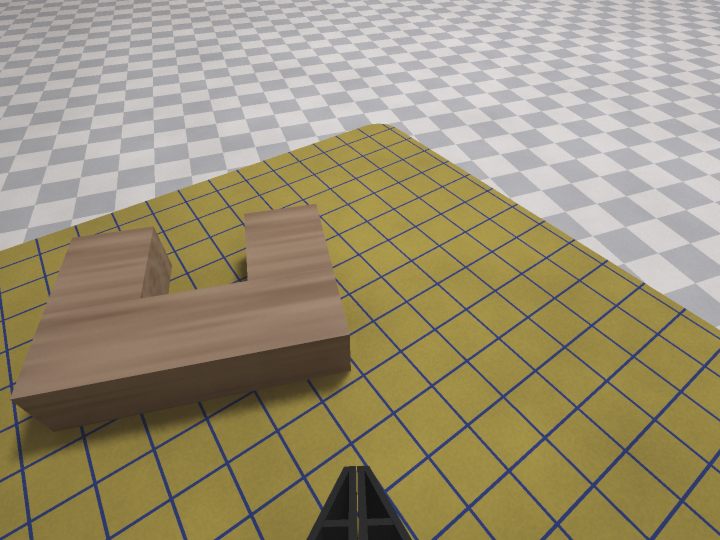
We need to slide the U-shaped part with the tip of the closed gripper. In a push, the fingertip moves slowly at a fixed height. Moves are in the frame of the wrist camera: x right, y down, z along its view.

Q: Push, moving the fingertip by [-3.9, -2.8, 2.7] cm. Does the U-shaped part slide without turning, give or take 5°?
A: Yes.

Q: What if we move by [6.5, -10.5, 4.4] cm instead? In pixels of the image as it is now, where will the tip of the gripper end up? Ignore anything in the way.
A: [559, 95]
